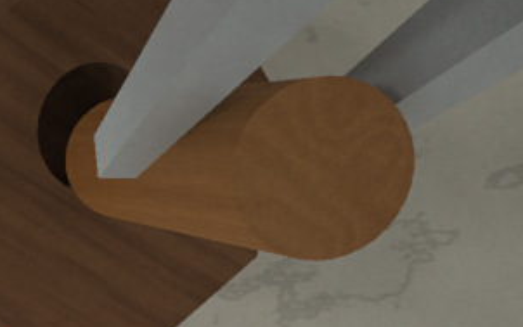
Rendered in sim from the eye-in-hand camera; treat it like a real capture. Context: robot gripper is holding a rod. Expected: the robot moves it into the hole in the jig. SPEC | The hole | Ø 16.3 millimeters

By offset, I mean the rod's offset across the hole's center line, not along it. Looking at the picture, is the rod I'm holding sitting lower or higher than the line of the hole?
lower

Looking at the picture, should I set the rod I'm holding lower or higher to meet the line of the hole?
higher

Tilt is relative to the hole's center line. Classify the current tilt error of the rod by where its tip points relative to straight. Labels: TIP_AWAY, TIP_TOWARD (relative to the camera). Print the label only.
TIP_AWAY

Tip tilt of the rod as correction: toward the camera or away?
As correction, the tip should be tilted 12.6° toward the camera.
